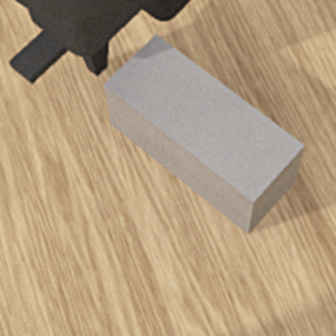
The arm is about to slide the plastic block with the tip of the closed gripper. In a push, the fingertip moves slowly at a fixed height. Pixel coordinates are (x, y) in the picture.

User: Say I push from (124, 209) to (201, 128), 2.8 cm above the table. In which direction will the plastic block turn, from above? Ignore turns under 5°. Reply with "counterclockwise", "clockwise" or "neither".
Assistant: neither
